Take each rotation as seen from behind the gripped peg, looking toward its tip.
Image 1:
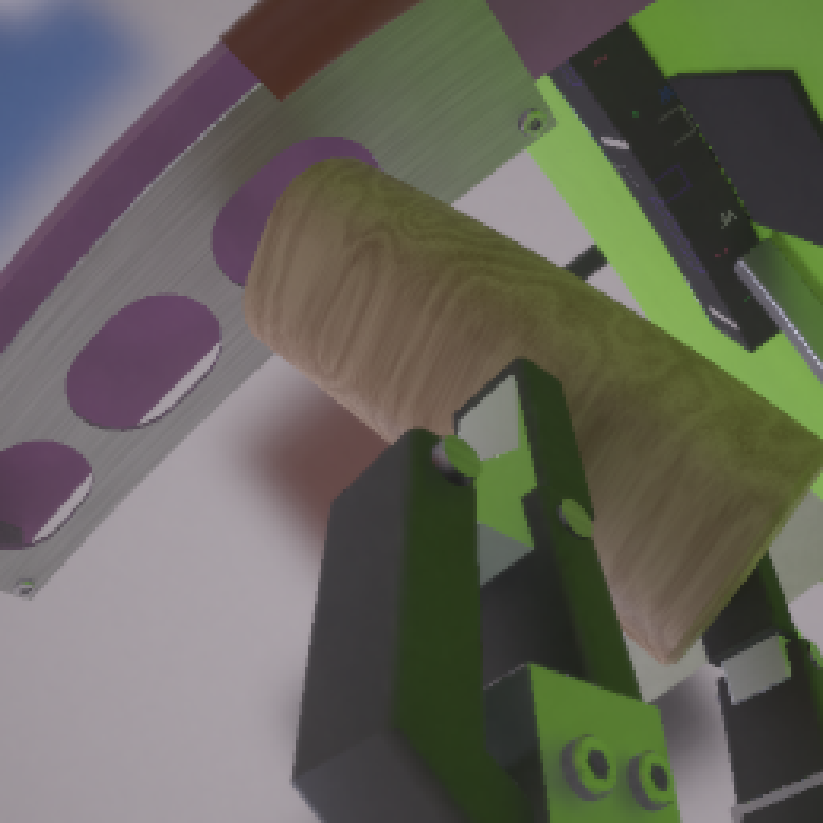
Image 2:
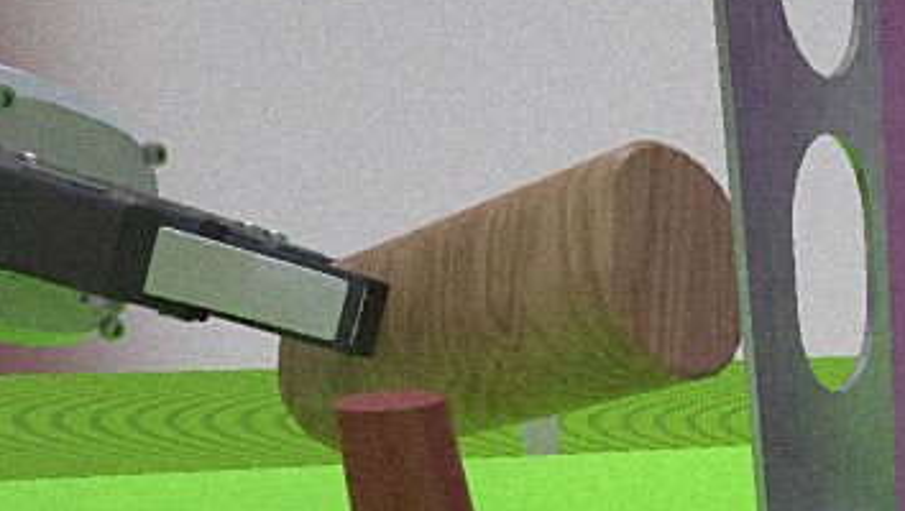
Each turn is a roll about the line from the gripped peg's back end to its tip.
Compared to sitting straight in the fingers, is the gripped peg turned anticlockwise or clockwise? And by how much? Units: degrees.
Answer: Anticlockwise, 16°
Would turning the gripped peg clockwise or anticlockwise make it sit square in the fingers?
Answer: Clockwise
